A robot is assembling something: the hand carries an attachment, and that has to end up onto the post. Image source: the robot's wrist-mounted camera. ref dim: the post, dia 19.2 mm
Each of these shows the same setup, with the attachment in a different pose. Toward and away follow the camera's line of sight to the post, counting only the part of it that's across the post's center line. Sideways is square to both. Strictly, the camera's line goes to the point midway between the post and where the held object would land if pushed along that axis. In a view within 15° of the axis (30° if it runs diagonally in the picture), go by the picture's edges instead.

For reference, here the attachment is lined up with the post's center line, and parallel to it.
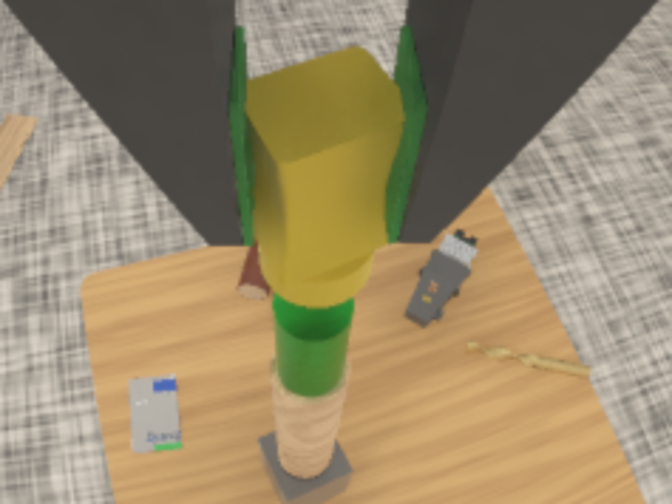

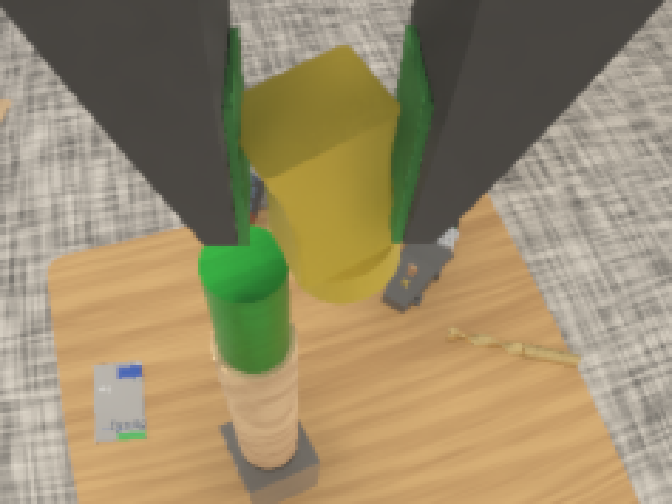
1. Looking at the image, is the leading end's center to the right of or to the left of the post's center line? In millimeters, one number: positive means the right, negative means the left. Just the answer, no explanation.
20.8
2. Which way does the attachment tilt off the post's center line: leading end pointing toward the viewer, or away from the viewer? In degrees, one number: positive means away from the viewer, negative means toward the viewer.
2
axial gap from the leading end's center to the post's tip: 2.2 mm

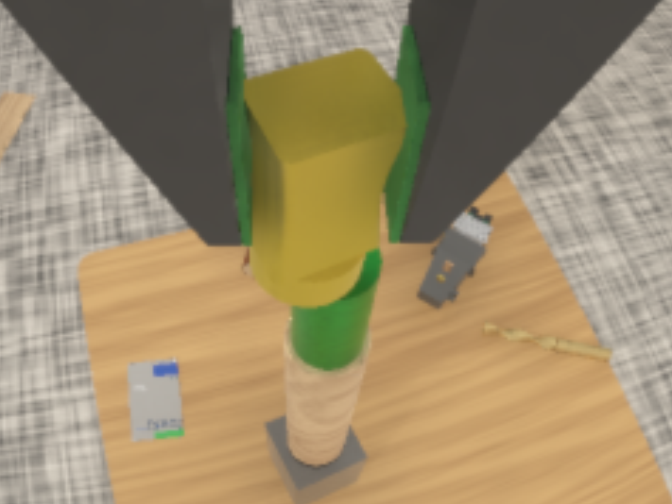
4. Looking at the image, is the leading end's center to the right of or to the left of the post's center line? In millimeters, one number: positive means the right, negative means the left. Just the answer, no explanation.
-6.4
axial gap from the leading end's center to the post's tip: 0.9 mm

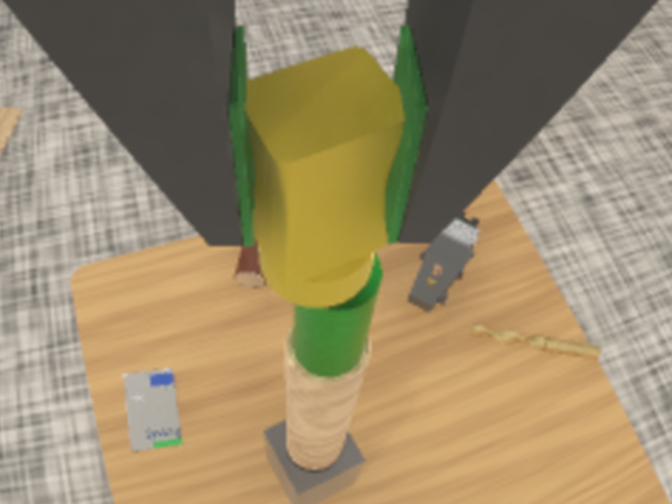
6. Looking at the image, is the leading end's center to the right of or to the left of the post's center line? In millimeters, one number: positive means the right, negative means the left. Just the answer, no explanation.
-4.9
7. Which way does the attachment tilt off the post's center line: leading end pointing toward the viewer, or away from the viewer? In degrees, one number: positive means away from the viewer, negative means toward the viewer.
0
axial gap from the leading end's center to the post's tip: 6.4 mm

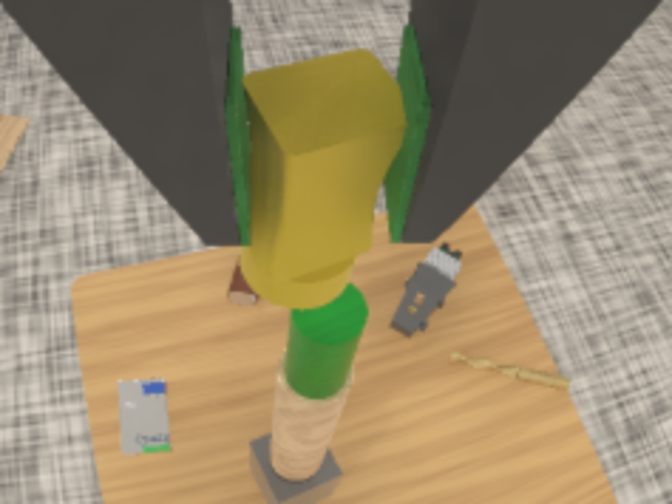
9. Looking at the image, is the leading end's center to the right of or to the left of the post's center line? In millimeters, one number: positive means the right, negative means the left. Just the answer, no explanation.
-9.2
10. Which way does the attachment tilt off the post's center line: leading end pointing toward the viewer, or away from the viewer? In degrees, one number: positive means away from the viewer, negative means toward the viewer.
-1
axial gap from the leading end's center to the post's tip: 28.7 mm

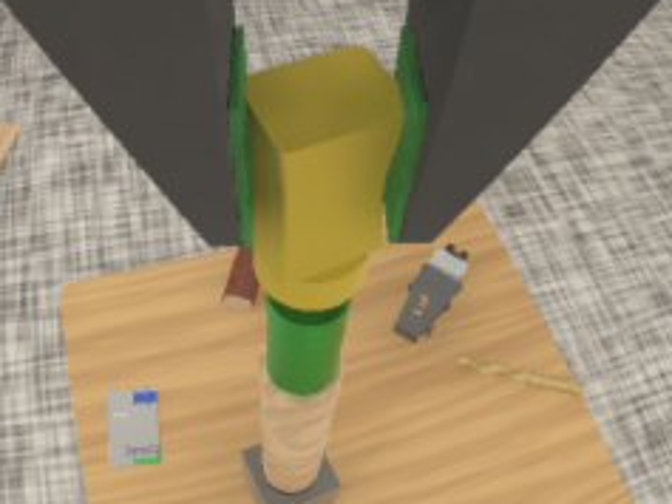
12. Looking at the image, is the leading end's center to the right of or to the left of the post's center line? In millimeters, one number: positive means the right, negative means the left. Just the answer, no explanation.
-0.3
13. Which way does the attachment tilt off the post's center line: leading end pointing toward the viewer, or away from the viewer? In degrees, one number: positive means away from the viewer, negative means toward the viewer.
0
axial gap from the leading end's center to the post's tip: 10.5 mm

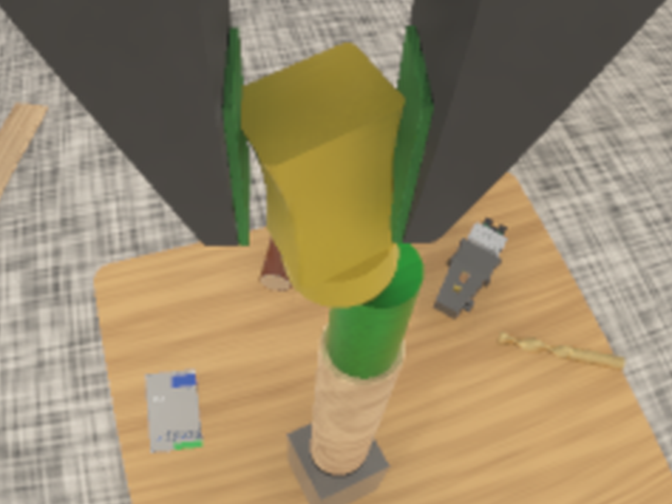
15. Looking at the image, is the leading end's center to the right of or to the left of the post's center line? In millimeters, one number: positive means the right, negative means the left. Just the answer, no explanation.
-8.2
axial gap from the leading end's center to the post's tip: 3.5 mm

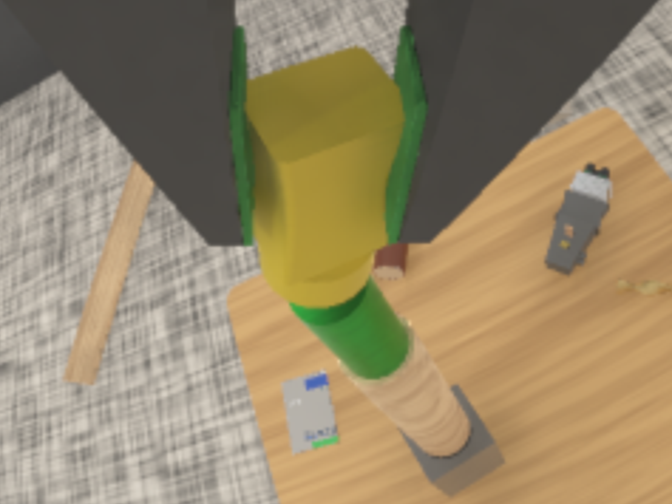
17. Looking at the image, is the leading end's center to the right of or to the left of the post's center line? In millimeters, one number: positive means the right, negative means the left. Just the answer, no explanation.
1.9
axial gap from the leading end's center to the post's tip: 13.3 mm
